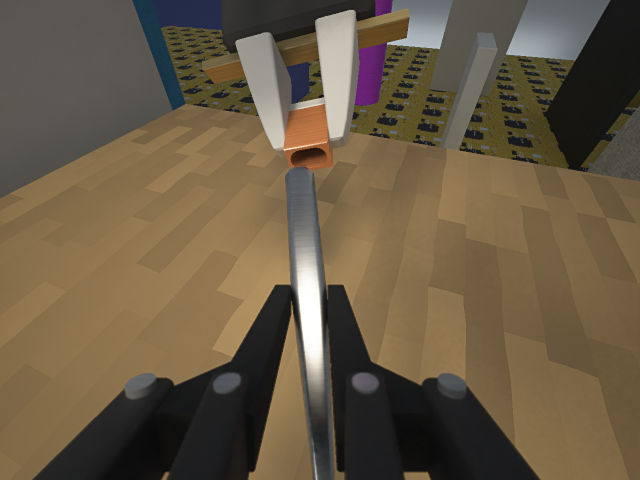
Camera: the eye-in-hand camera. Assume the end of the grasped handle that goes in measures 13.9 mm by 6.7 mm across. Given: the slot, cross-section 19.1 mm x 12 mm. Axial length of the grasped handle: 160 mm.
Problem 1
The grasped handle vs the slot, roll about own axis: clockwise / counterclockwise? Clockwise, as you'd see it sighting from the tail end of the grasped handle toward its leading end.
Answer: clockwise
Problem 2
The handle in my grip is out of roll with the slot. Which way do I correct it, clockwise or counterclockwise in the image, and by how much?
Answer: Counterclockwise, by 12.3°.
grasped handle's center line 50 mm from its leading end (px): (306, 267)
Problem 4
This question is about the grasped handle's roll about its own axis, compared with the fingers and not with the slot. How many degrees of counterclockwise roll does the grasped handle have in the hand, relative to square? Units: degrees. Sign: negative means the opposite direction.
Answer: -0.4
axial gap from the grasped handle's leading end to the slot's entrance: 12.3 mm
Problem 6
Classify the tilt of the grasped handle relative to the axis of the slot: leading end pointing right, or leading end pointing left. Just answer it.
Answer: left
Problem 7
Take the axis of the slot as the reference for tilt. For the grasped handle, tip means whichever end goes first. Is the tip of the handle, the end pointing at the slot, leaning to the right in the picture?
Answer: No
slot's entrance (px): (308, 158)
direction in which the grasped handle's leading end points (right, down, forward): [-0.10, -0.90, 0.43]
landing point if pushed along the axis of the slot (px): (300, 153)
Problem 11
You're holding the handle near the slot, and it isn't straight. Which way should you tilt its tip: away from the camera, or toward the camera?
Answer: away
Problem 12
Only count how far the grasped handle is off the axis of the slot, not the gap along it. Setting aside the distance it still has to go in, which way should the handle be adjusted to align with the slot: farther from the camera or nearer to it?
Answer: Farther
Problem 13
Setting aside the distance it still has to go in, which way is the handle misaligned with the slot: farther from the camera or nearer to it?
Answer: Nearer
